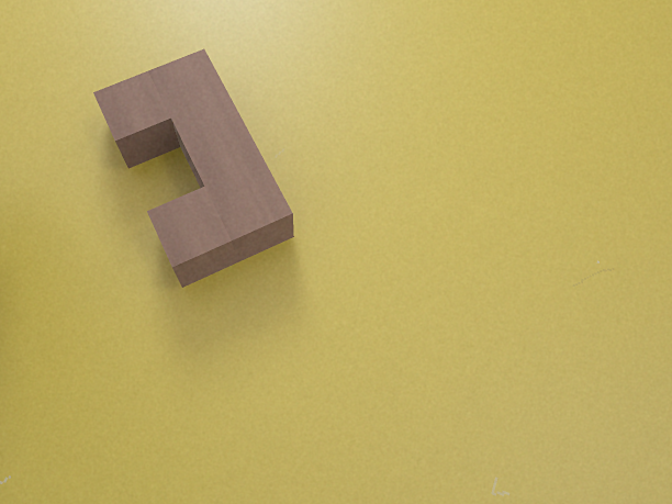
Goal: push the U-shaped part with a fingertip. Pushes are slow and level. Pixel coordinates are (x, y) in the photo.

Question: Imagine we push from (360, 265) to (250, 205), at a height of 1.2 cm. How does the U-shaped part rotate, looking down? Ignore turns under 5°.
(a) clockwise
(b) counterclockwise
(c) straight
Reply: c
